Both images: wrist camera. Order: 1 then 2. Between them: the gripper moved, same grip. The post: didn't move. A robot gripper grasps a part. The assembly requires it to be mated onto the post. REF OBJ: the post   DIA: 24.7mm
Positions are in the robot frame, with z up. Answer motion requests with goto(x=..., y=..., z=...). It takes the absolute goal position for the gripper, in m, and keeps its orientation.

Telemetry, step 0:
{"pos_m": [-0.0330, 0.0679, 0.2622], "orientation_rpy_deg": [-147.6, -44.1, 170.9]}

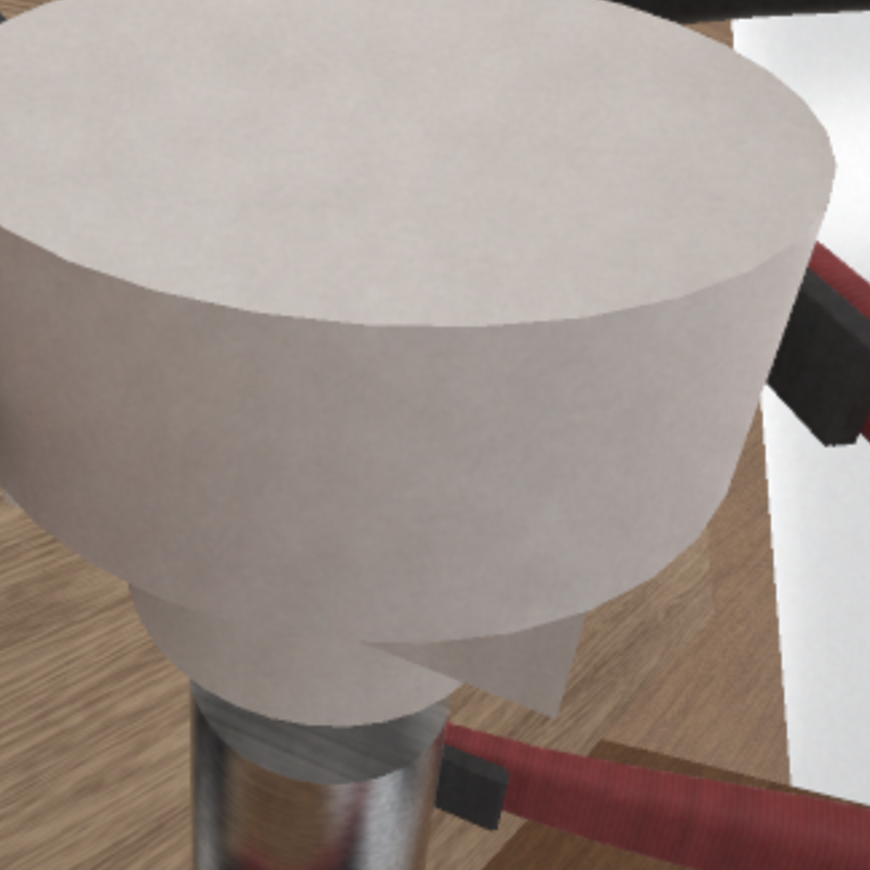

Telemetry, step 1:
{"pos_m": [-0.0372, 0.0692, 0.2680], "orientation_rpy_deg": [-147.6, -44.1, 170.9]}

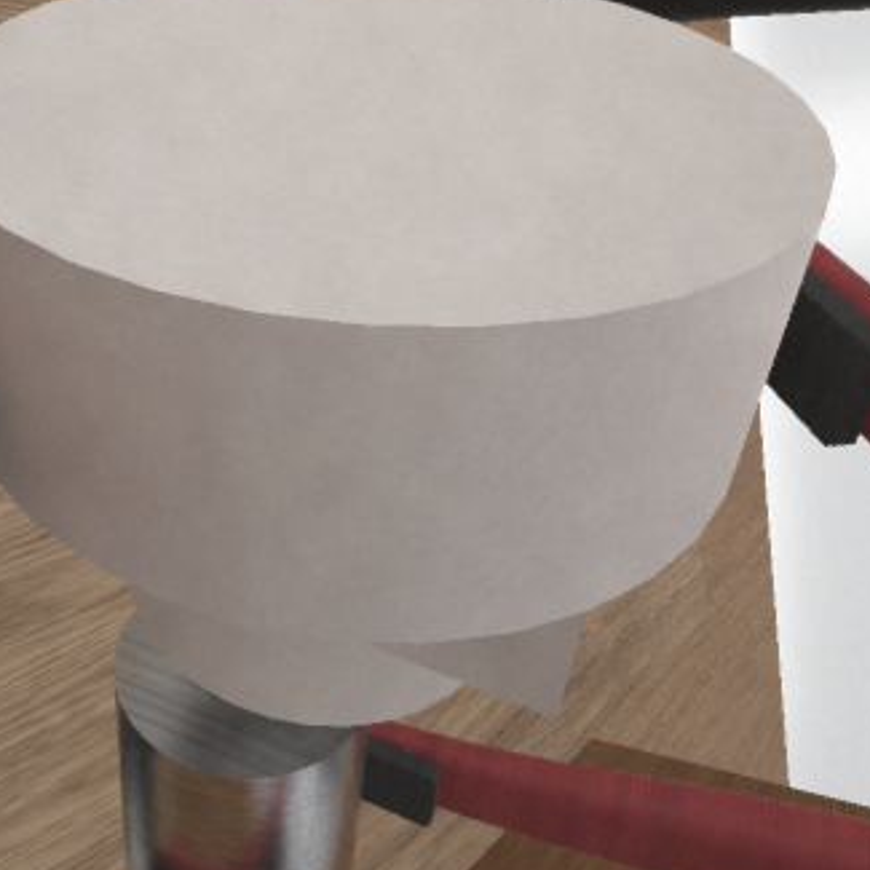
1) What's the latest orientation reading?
[-147.6, -44.1, 170.9]

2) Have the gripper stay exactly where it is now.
goto(x=-0.0372, y=0.0692, z=0.2680)

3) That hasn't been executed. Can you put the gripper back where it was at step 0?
goto(x=-0.0330, y=0.0679, z=0.2622)
